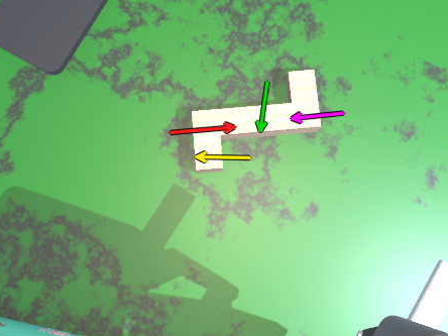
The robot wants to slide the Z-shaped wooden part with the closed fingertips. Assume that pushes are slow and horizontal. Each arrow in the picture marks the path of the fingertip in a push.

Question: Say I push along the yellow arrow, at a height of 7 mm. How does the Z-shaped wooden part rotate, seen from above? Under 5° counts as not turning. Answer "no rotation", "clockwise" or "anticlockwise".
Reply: clockwise

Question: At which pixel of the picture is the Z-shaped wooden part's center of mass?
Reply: [255, 121]

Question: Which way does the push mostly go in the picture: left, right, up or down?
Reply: left
